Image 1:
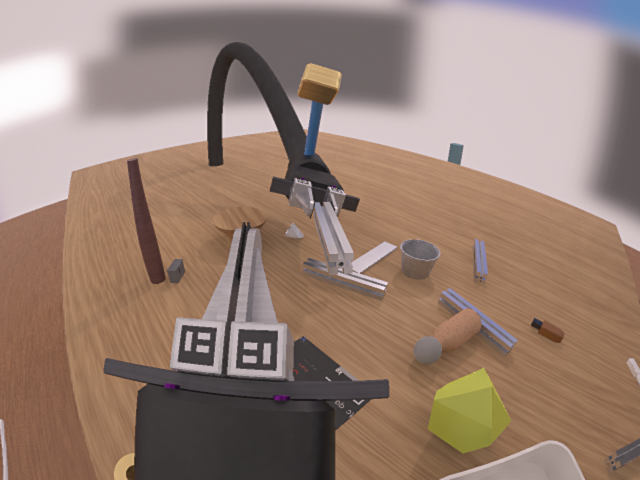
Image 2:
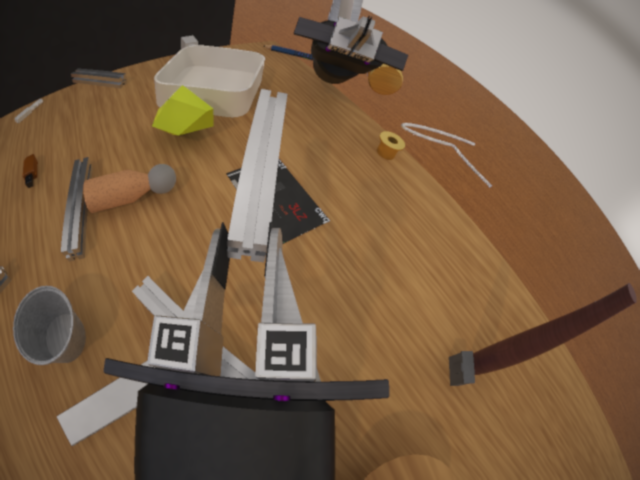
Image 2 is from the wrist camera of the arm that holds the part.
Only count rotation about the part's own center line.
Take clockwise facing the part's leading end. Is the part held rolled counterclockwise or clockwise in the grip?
Counterclockwise
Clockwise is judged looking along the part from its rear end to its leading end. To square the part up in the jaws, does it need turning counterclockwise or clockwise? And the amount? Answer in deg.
Counterclockwise, 16 deg
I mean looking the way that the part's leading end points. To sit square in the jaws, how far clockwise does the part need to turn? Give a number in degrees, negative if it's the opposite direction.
-16
